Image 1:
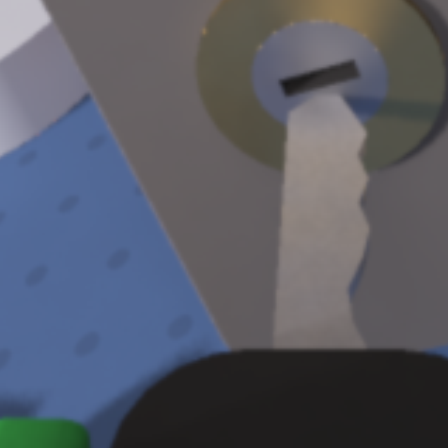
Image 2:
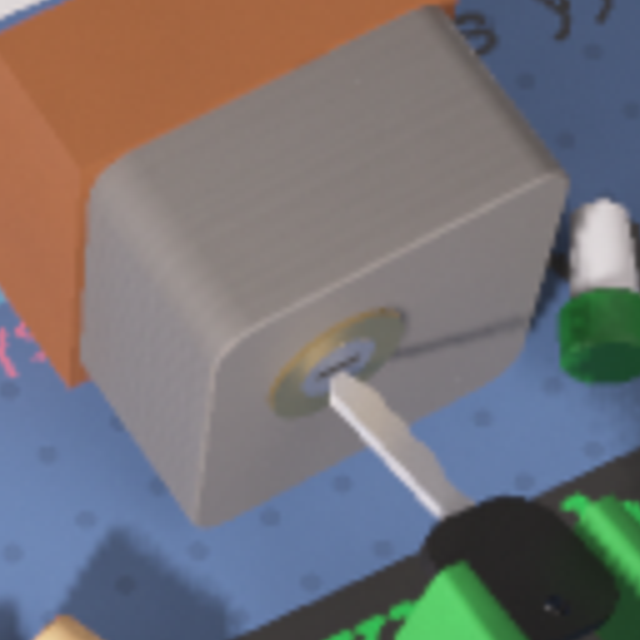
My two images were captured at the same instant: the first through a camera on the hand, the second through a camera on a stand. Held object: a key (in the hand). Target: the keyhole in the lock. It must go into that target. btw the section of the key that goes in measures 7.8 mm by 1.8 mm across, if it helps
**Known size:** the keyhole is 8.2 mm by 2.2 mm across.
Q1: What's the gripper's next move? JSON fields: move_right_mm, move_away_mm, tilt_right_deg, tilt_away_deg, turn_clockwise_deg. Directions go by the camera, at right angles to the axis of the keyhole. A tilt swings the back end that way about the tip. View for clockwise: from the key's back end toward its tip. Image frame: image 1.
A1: {"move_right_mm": -1.1, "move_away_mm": -2.6, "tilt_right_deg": -3, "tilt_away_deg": 6, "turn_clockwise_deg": -21}
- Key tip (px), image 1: (328, 103)
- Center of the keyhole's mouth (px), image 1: (319, 78)
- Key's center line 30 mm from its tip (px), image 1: (327, 340)
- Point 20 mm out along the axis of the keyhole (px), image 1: (302, 234)
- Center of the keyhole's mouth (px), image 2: (338, 367)
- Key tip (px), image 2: (336, 377)
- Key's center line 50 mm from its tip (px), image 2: (535, 591)
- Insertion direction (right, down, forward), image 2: [-0.52, -0.80, 0.28]
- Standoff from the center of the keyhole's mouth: 0.3 mm
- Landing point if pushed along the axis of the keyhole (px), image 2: (335, 376)
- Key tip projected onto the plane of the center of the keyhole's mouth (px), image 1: (328, 101)

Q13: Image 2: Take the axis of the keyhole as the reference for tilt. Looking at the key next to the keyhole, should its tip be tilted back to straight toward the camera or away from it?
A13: Its tip should be tilted back toward the camera.
